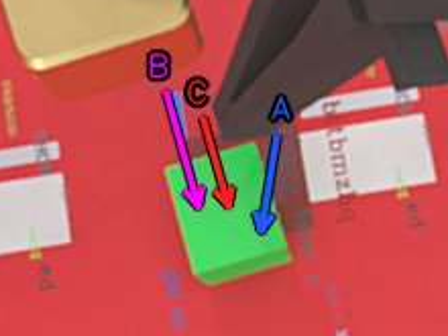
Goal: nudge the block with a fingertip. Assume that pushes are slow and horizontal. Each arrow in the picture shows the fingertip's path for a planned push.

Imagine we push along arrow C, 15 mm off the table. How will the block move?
It slides along with almost no turn.
